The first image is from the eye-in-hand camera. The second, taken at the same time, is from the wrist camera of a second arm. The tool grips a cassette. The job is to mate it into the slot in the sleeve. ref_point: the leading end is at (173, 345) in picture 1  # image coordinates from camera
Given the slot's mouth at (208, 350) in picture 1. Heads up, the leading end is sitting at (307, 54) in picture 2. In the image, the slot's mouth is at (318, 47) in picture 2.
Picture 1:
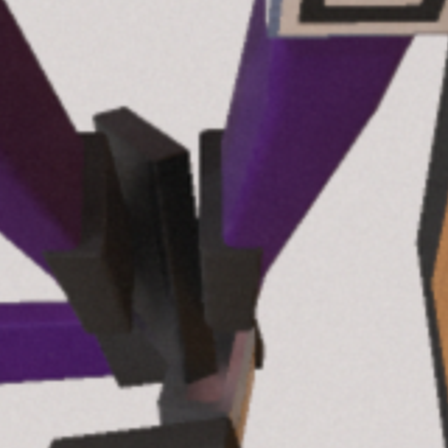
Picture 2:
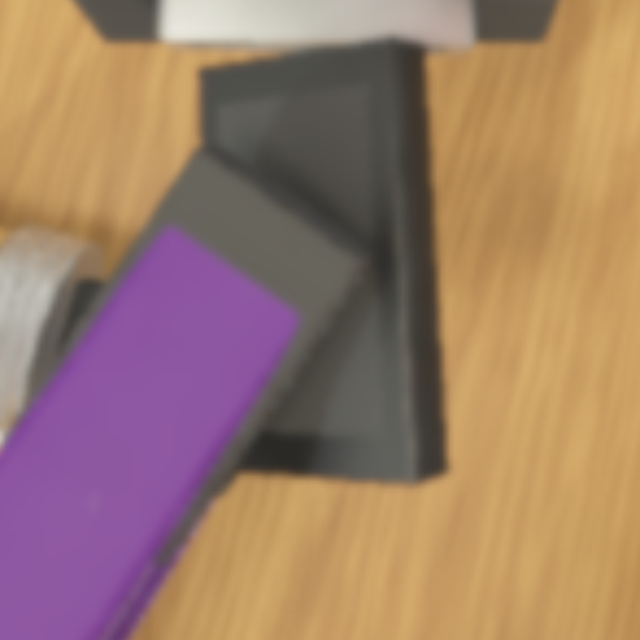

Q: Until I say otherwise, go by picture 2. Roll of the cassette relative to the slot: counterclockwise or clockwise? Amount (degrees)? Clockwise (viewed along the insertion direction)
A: 37° counterclockwise
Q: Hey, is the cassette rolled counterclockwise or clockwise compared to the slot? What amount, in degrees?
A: 37° counterclockwise
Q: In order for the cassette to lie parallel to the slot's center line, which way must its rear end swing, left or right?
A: Left
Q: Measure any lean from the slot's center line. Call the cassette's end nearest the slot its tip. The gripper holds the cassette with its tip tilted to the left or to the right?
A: The tip is tilted to the left.
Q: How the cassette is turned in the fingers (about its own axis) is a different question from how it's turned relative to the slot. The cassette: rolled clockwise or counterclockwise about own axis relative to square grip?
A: Counterclockwise
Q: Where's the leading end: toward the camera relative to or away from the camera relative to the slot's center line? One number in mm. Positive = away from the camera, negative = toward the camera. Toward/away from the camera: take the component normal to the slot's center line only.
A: -7.5
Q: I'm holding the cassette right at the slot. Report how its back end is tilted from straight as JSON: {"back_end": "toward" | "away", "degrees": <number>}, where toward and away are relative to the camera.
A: {"back_end": "toward", "degrees": 4}
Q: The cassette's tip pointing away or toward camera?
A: away
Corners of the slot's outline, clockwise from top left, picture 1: (198, 304), (242, 307), (220, 402), (170, 398)
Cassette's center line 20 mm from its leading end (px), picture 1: (159, 264)
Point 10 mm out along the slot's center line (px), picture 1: (206, 313)
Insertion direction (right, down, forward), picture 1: [0.03, 0.75, 0.66]
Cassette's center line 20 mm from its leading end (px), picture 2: (315, 226)
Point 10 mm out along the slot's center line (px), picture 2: (316, 128)
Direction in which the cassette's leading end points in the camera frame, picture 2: [-0.05, -0.99, 0.10]
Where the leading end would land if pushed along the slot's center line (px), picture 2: (307, 41)
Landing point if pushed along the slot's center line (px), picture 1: (173, 351)
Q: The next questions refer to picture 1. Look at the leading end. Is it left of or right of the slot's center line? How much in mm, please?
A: 7.6 mm left
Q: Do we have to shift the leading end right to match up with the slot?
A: Yes
